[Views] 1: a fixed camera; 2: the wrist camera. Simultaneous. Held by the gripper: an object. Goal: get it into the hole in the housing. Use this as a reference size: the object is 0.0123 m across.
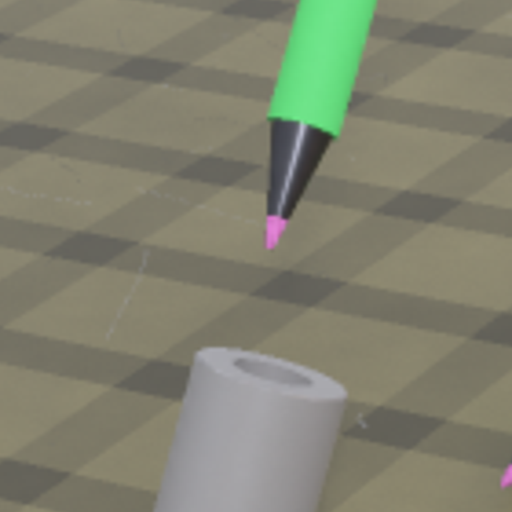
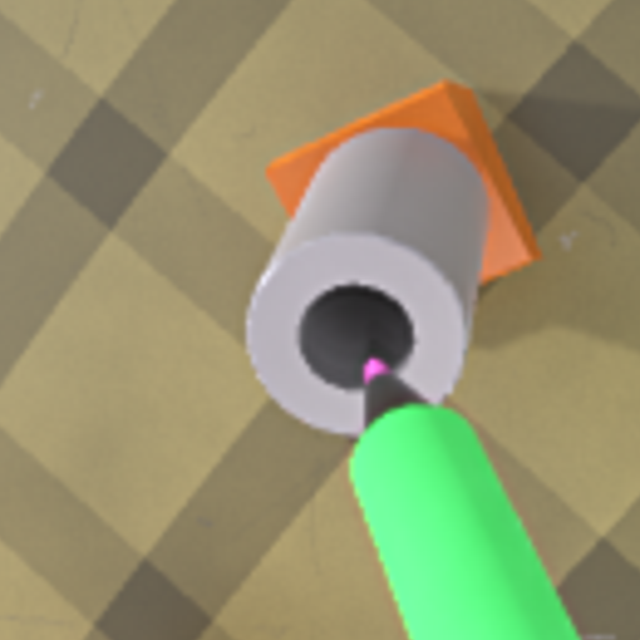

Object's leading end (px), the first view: [269, 248]
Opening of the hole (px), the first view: [272, 372]
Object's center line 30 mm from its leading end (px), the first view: [317, 74]
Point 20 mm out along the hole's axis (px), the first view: [304, 256]
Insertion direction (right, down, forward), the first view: [-0.27, 0.94, 0.23]
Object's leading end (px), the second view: [373, 364]
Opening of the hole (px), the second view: [356, 338]
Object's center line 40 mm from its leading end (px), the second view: [466, 577]
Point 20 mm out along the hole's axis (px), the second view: [332, 411]
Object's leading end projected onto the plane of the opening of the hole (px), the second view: [393, 297]
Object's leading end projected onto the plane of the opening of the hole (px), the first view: [238, 359]
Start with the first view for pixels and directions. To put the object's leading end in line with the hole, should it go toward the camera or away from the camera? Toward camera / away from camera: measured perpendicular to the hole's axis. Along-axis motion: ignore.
Toward
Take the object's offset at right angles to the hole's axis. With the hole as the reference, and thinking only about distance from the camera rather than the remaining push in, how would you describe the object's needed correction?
Closer to the camera
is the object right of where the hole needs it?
no
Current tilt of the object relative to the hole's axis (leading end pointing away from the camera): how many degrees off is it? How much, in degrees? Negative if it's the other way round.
-18.2
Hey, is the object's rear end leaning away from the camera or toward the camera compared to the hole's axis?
Away
